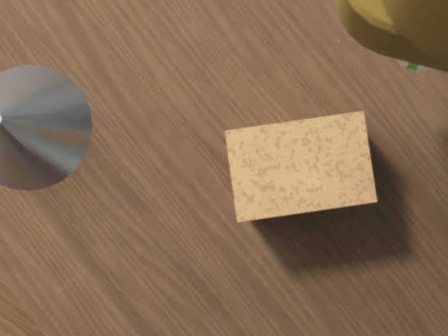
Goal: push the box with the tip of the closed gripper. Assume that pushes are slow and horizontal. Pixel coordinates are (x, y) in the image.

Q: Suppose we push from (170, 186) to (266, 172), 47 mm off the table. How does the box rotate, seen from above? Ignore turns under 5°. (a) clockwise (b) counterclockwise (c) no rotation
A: c
